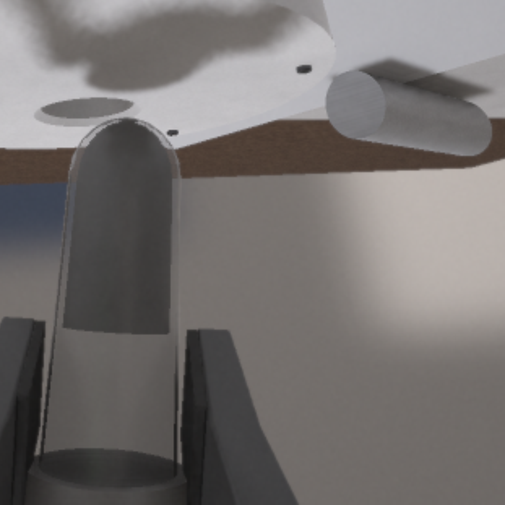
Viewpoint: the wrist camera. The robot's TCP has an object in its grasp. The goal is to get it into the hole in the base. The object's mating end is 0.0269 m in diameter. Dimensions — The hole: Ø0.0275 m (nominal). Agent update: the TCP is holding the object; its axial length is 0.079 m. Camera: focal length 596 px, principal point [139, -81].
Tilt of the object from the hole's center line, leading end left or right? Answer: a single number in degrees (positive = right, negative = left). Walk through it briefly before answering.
Leading end at [128, 119]
50 mm back along its center line: [113, 365]
If it were straight, that would be at [144, 365]
The difference has a component of 30.4 px left
At about 4.82 px/mm, that's 30.4 / 4.82 = 6.3 mm
Its back end leans asin(6.3 / 50) = 7° that way, so its leading end points right
Final answer: 7
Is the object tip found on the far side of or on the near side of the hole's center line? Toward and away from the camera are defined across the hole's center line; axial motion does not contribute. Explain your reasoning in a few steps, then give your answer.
Leading end at [128, 119], hole at [87, 113]
Gap along the axis ≈ 8.7 mm
Pushed straight in, it lands at [126, 85]
Its miss has a component of 24.8 px to the near side
Scale that way ≈ 1.01 px/mm
Offset = 24.8 / 1.01 = 24.6 mm
Final answer: near side
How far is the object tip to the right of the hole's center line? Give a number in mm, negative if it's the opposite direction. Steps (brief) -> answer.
Leading end at [128, 119], hole at [87, 113]
Gap along the axis ≈ 8.7 mm
Pushed straight in, it lands at [126, 85]
Its miss has a component of 39.2 px right
Scale that way ≈ 3.62 px/mm
Offset = 39.2 / 3.62 = 10.8 mm
Final answer: 10.8
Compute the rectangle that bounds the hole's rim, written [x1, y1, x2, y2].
[40, 99, 134, 125]
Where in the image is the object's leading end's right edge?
[138, 120]
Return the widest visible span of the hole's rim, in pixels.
94
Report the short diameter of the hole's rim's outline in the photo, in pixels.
25
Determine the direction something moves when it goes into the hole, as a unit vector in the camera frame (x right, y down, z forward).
[-0.08, -0.84, 0.53]
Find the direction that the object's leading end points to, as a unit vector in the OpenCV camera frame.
[0.05, -0.85, 0.53]
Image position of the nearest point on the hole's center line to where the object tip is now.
[88, 144]
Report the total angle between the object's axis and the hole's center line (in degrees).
7
